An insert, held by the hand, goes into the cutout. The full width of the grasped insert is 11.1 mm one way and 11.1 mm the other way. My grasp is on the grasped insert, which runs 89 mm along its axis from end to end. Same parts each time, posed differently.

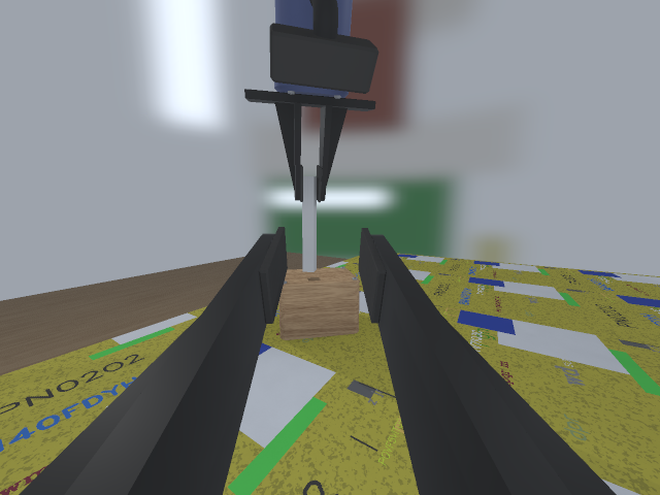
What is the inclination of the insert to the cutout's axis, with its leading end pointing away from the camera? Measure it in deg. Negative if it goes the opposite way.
3
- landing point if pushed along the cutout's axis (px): (309, 281)
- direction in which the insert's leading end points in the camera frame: [-0.01, 0.98, 0.18]
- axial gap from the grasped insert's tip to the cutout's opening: 11.5 mm

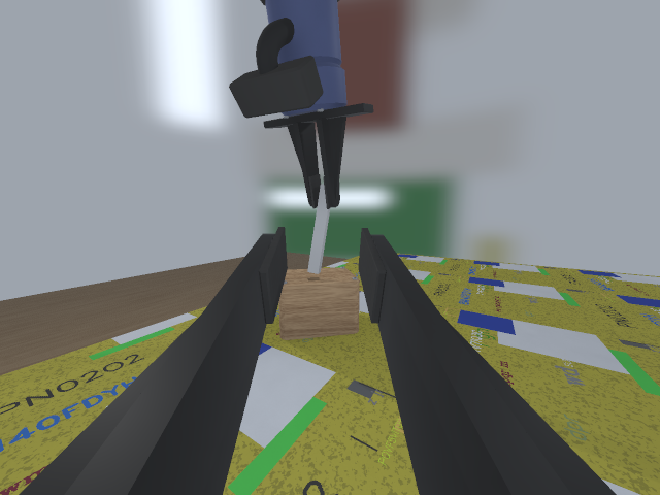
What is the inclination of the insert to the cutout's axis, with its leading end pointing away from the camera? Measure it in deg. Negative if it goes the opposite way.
-1
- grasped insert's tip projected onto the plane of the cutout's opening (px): (314, 278)
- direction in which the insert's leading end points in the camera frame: [-0.15, 0.98, 0.11]
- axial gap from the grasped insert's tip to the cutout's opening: 6.8 mm

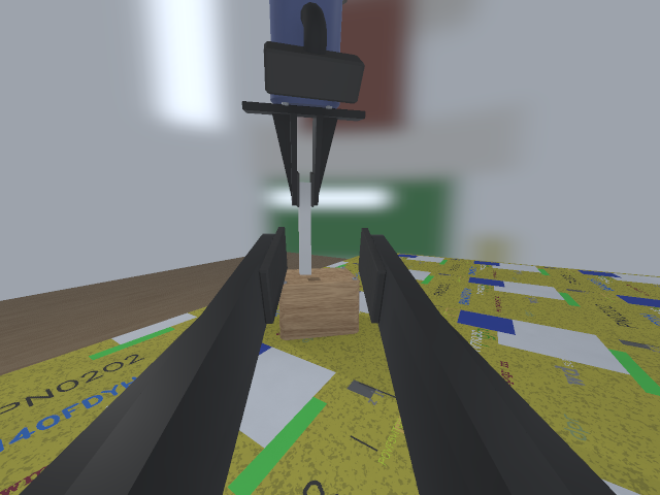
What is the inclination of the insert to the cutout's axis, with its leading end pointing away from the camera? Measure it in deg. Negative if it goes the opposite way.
0
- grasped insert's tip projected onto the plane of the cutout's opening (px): (305, 280)
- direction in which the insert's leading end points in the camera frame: [-0.01, 0.99, 0.14]
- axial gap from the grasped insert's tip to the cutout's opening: 7.1 mm

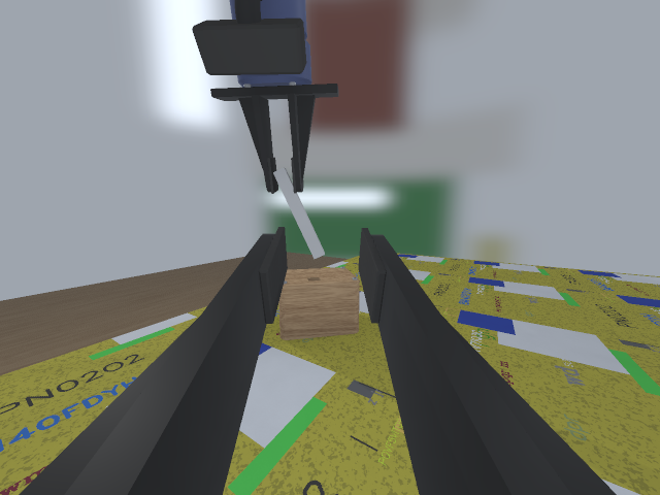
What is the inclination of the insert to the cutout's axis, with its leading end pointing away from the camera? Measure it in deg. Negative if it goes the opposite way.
3
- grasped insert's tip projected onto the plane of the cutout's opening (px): (319, 280)
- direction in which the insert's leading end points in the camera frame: [0.41, 0.89, 0.20]
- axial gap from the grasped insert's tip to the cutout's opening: 25.4 mm

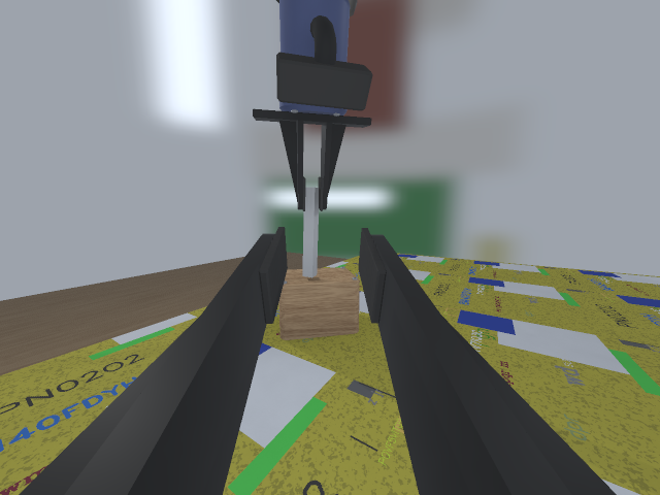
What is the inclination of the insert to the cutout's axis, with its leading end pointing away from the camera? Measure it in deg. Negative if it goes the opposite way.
2
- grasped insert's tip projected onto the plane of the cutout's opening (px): (309, 278)
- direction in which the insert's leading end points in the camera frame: [-0.04, 0.98, 0.17]
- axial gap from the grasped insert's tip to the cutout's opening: 3.2 mm
